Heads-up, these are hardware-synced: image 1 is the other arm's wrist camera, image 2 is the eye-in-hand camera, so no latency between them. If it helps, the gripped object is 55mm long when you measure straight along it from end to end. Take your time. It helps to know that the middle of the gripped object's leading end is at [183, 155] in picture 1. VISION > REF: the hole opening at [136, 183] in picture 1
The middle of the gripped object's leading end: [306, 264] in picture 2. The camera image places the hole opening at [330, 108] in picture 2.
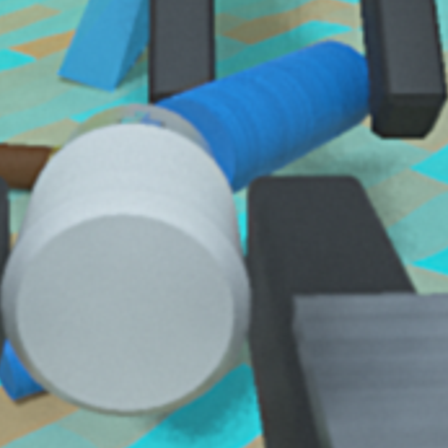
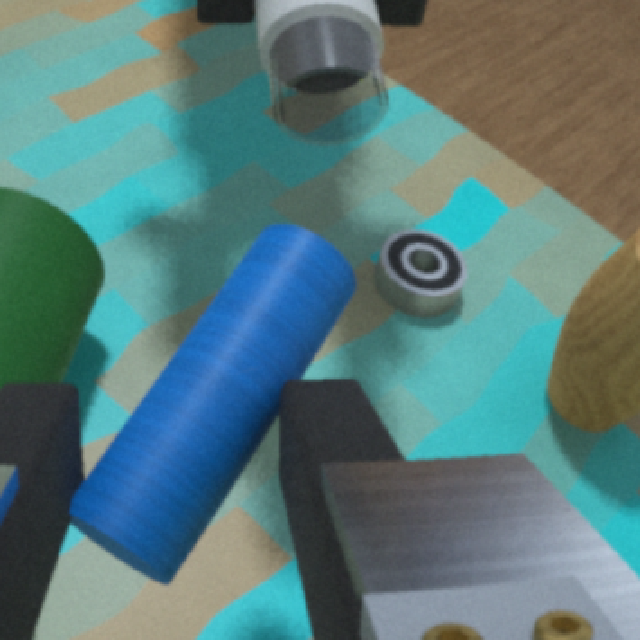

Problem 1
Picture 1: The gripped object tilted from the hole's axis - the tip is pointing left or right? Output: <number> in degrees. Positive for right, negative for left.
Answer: -32.8

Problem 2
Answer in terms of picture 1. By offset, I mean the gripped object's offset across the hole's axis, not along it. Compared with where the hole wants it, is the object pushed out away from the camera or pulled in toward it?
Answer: Pushed out

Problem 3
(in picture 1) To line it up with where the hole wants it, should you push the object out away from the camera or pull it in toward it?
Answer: Pull in

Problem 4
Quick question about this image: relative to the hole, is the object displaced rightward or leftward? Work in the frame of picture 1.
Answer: It's displaced rightward.
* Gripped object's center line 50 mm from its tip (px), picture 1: [321, 91]
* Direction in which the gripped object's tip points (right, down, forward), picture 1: [-0.53, 0.17, -0.83]
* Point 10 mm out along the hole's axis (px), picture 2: [337, 149]
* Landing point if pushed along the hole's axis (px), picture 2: [293, 126]
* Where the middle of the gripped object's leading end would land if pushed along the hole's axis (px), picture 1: [186, 221]

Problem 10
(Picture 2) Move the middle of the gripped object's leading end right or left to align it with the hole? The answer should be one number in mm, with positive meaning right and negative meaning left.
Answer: 7.4

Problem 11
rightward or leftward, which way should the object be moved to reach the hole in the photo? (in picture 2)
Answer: rightward
